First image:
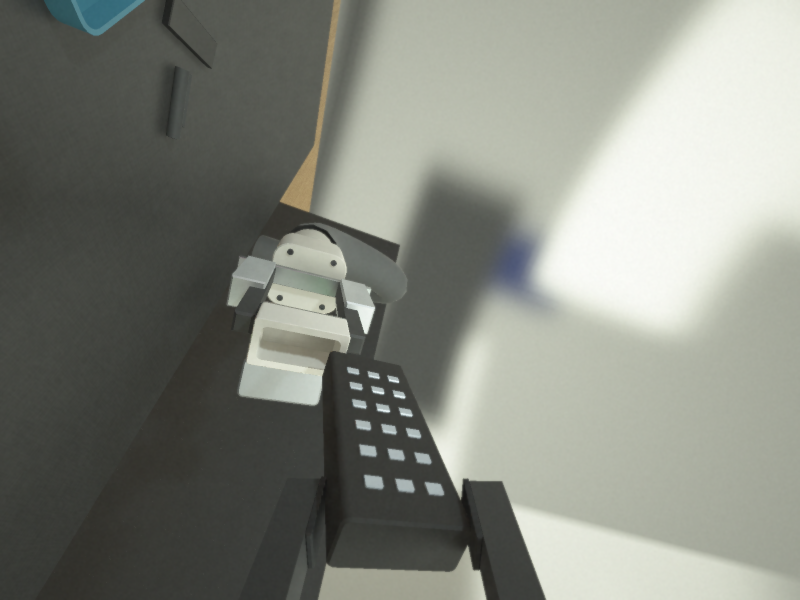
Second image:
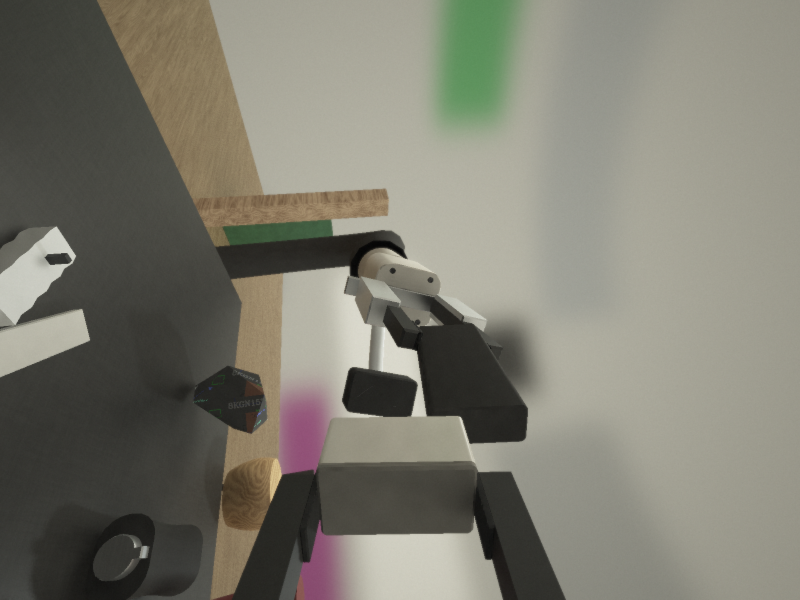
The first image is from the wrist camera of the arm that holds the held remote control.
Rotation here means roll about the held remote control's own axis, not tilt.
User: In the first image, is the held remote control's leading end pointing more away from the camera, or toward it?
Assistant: away
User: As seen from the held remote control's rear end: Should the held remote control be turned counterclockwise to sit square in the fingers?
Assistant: yes
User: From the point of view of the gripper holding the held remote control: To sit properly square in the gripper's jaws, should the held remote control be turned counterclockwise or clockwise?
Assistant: counterclockwise
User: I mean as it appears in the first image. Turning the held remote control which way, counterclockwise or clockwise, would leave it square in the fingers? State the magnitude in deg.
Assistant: counterclockwise, 19 degrees
